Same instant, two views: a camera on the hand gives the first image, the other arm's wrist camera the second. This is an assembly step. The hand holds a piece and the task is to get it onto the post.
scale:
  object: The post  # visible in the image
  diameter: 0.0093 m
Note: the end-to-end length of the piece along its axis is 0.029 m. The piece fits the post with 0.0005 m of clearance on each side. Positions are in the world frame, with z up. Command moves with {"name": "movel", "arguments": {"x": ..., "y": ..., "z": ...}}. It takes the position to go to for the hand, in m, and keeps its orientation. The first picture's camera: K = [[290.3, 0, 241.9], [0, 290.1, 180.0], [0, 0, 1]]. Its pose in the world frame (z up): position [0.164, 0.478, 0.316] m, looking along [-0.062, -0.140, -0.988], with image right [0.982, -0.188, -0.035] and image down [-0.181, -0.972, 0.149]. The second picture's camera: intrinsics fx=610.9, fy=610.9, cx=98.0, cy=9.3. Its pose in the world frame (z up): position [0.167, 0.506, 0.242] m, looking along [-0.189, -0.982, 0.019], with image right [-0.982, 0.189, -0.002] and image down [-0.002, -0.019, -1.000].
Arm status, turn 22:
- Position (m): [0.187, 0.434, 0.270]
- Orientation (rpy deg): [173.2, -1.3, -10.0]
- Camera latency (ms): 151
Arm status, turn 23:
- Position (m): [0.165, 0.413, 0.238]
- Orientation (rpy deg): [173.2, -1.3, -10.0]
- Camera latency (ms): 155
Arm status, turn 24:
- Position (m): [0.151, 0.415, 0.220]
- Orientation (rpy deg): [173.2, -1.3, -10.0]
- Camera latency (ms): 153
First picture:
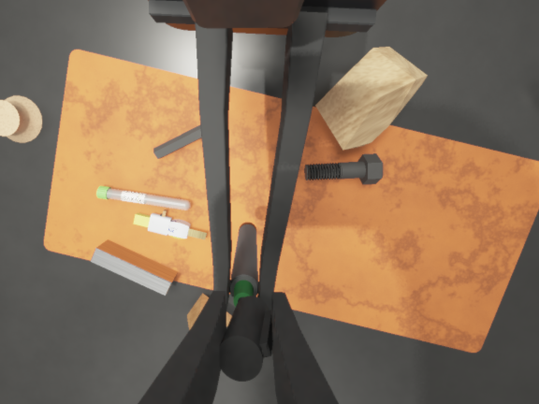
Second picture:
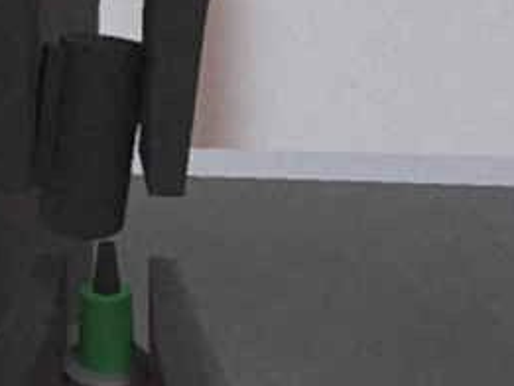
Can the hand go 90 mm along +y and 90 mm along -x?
{"name": "movel", "arguments": {"x": 0.061, "y": 0.505, "z": 0.220}}
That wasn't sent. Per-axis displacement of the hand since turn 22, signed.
[-0.036, -0.019, -0.050]
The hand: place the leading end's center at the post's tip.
{"name": "movel", "arguments": {"x": 0.146, "y": 0.413, "z": 0.215}}
